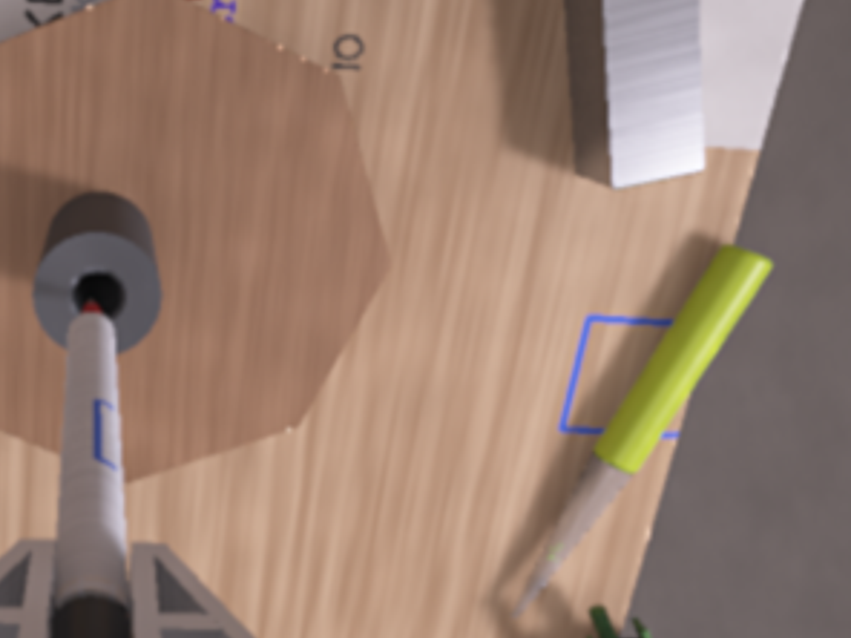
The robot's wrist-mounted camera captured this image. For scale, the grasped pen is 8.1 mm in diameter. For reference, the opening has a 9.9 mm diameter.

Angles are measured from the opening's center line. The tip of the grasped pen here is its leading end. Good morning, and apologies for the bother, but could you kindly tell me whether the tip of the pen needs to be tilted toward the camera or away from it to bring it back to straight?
Away
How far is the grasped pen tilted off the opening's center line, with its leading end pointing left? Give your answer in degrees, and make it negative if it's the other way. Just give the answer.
1
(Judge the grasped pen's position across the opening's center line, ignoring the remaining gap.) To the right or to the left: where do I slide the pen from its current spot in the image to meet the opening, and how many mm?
To the right, 1.1 mm
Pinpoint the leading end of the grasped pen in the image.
(91, 301)
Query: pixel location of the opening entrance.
(97, 296)
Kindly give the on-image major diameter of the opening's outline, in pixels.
51 px
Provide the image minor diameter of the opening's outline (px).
49 px
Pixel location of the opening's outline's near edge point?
(98, 271)
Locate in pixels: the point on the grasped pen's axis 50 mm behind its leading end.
(90, 414)
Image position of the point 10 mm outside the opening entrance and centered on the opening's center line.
(96, 311)
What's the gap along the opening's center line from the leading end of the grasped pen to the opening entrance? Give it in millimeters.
1.8 mm
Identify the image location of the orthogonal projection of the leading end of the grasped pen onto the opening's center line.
(96, 299)
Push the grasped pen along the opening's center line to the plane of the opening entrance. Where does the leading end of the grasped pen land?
(91, 298)
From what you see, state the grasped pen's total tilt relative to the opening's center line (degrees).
3°
